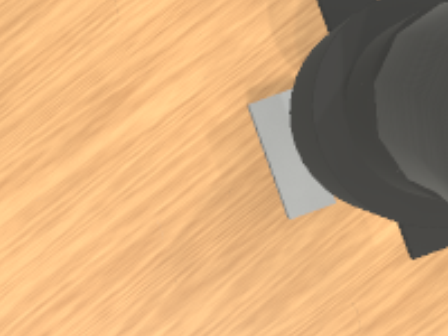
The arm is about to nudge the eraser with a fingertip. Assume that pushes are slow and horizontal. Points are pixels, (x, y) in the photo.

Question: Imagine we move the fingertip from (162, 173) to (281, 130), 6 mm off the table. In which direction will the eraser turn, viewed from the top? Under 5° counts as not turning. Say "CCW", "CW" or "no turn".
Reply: CW
